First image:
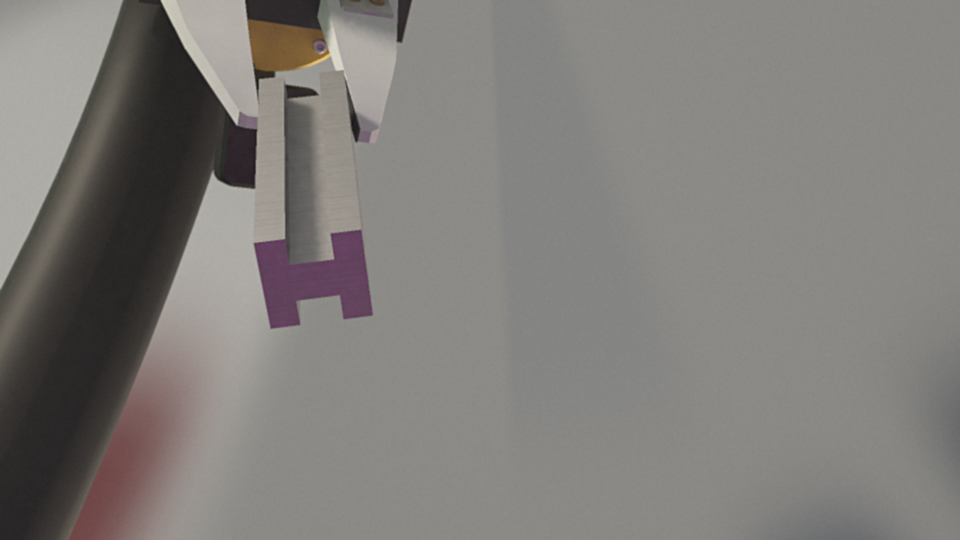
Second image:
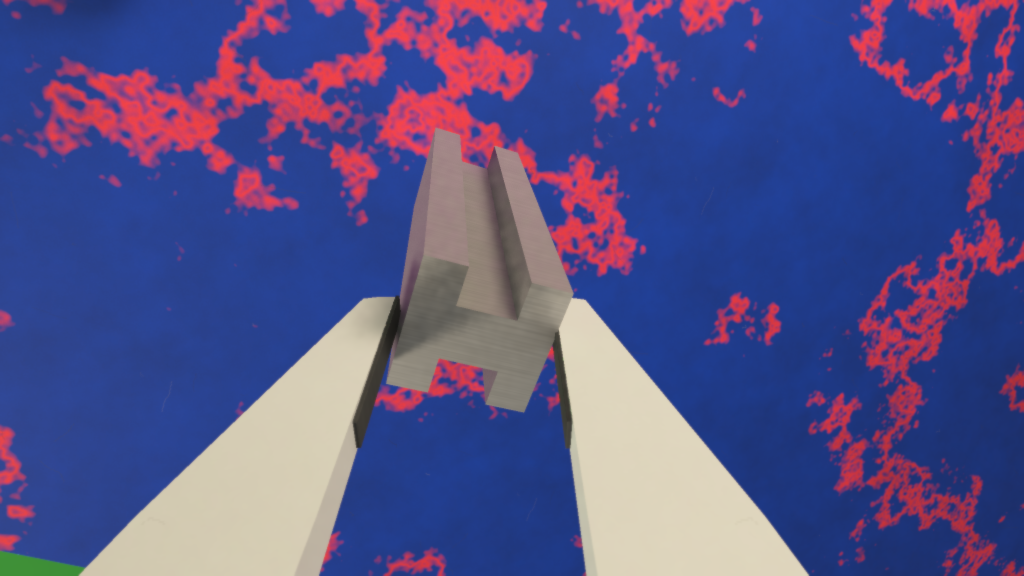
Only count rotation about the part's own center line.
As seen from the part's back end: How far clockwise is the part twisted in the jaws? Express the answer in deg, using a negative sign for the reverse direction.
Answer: 18
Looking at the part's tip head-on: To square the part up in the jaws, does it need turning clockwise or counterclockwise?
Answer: Clockwise
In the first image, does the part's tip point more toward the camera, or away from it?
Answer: Toward
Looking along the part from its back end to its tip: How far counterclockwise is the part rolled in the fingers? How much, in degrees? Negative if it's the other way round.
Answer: -18
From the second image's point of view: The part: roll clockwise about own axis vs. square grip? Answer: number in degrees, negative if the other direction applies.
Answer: 18
